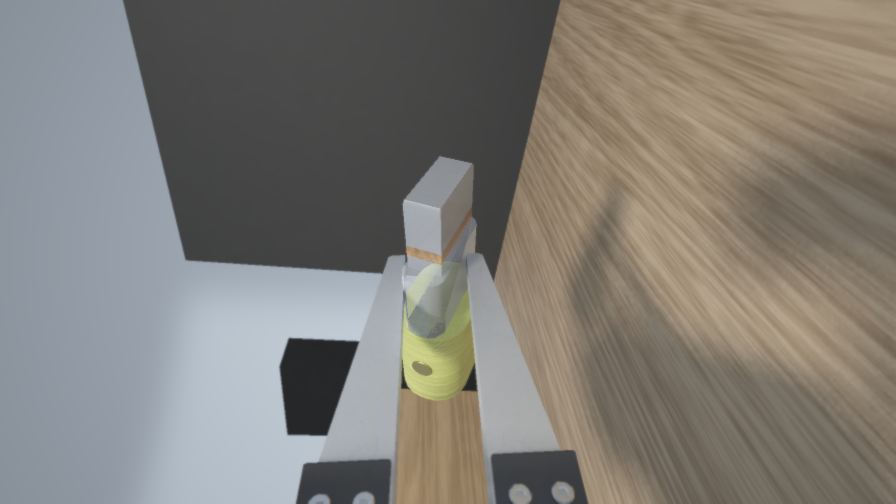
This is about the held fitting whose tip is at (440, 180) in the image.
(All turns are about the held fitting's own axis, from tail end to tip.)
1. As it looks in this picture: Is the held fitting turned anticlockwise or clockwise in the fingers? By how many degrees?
clockwise, 25°
